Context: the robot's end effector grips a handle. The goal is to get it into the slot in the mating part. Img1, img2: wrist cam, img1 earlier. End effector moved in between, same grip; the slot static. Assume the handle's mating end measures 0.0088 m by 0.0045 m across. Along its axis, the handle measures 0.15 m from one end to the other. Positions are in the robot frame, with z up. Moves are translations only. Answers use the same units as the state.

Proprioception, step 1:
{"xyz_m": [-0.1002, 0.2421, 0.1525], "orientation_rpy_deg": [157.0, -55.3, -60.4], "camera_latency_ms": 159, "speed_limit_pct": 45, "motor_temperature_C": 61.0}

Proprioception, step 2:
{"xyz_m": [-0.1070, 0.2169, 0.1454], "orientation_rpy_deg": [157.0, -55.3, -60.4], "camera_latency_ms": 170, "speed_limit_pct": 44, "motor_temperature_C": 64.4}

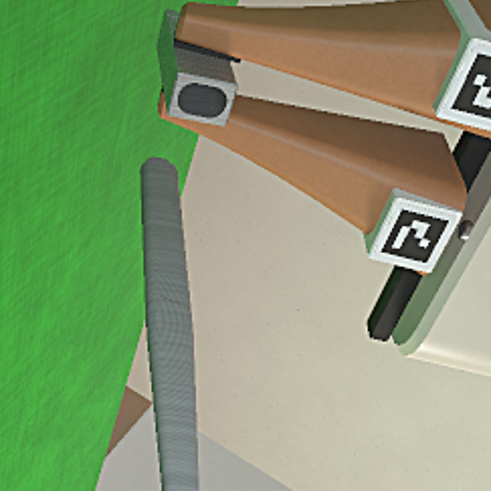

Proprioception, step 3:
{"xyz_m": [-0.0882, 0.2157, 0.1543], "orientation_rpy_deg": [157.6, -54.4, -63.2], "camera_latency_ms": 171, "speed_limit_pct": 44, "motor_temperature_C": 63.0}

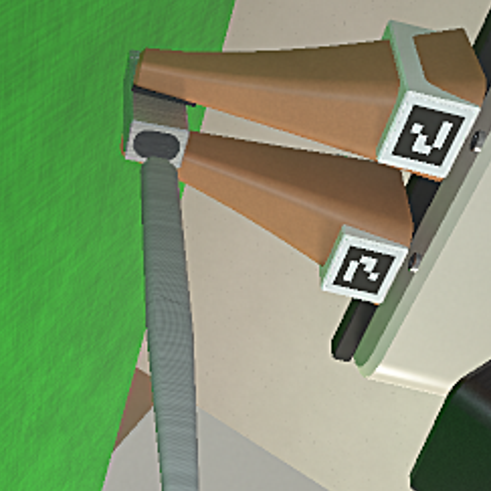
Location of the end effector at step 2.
[-0.1070, 0.2169, 0.1454]

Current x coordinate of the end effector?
-0.0882 m

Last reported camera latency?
171 ms
